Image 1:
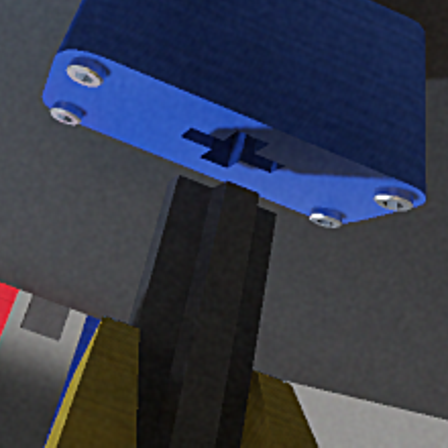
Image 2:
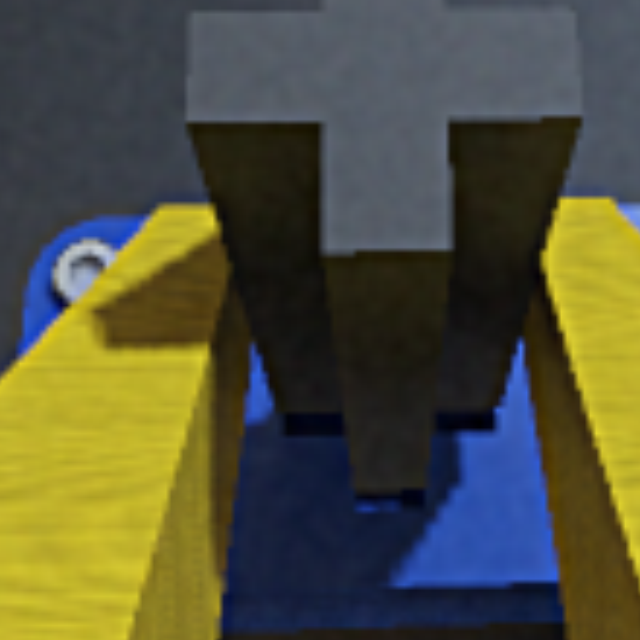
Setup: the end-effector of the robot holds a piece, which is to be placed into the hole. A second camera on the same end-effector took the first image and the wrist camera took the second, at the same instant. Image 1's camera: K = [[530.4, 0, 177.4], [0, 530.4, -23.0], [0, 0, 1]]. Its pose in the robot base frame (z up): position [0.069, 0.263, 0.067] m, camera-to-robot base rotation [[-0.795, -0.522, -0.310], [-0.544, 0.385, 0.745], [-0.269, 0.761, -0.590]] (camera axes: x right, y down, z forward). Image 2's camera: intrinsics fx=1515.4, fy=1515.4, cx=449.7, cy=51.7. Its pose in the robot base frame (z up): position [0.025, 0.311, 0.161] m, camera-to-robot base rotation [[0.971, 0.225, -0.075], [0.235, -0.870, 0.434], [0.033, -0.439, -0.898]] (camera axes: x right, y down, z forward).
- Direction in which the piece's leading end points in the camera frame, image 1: [0.27, -0.76, 0.59]
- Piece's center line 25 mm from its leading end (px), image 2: [387, 282]
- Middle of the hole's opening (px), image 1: [231, 151]
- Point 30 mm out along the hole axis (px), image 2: [386, 295]
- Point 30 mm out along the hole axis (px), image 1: [188, 350]
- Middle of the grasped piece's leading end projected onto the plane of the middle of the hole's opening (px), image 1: [231, 151]
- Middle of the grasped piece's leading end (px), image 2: [388, 376]
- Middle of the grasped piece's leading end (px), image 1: [221, 197]
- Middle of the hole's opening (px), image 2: [388, 399]
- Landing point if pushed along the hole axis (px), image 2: [388, 400]
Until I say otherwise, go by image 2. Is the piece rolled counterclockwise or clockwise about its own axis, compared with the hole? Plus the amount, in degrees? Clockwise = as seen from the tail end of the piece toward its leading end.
0°
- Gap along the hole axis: 8.1 mm
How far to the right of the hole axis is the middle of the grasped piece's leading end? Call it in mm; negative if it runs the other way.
0.0
